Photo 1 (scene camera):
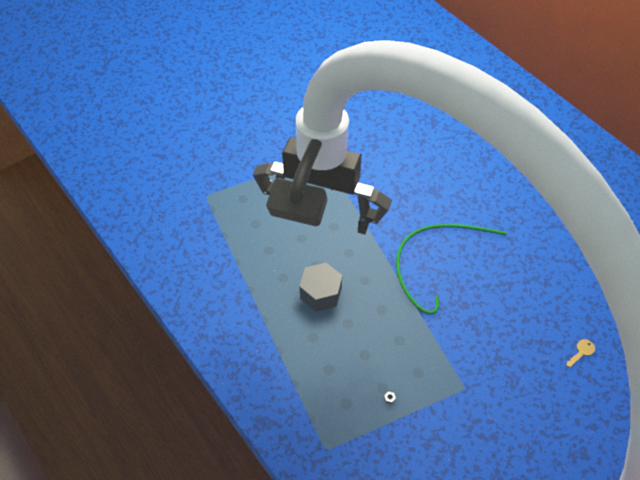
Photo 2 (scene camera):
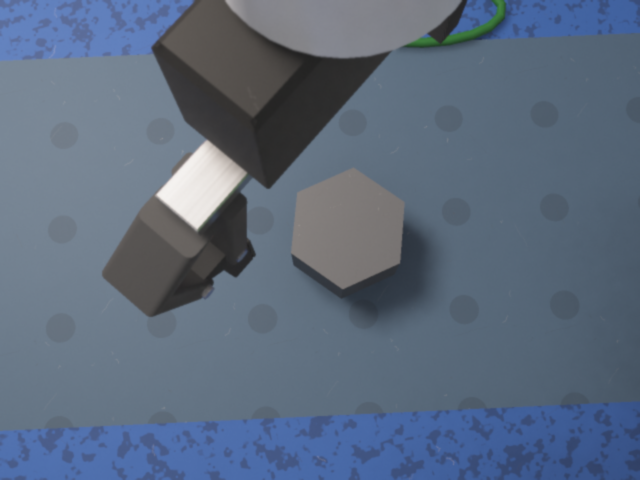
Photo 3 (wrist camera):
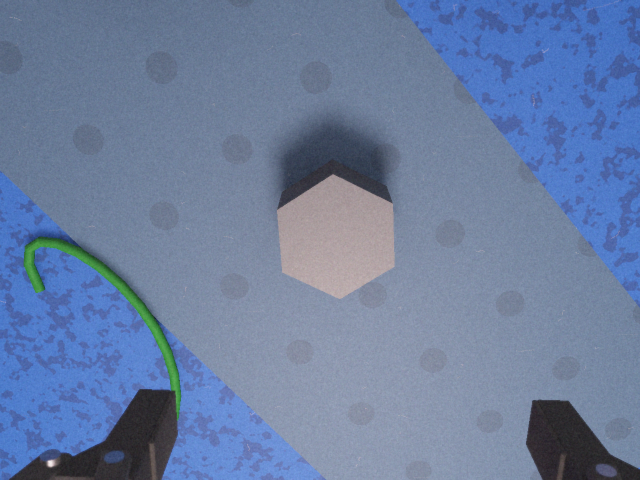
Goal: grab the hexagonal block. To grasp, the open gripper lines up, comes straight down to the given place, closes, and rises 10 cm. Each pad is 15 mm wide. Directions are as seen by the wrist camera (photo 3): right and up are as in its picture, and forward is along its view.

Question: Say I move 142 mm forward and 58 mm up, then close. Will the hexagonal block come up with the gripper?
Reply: Yes.

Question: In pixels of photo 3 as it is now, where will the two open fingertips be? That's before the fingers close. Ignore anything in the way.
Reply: [239, 224] and [438, 230]

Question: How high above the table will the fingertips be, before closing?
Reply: 18 mm
